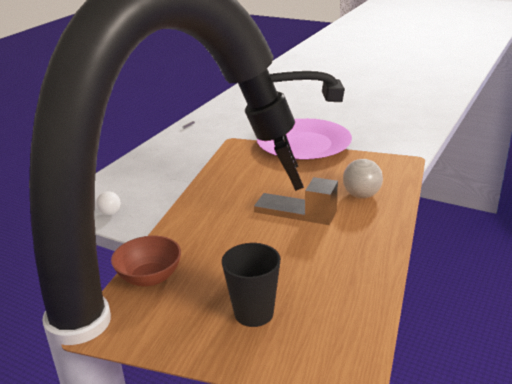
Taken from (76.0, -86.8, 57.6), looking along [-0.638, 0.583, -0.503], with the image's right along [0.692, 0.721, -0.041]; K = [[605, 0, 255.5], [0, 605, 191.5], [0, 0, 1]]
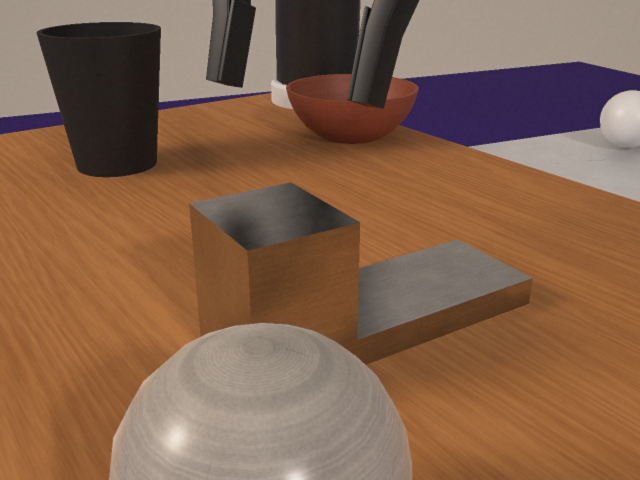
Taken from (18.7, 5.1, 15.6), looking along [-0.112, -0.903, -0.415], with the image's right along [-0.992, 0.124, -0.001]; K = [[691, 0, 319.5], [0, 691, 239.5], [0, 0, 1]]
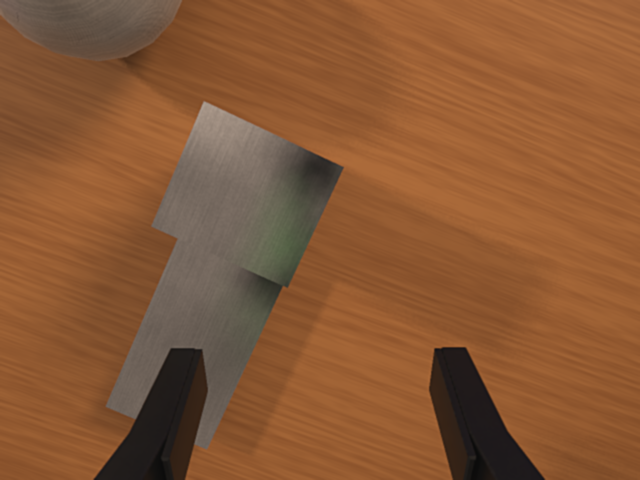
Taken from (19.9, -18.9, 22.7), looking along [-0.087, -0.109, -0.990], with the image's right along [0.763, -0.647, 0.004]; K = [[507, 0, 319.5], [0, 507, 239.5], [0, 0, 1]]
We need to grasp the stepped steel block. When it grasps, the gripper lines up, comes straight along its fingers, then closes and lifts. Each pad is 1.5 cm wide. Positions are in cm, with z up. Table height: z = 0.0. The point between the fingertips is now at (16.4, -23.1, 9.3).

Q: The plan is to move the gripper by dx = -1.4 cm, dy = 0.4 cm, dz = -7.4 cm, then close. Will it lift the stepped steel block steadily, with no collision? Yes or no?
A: No
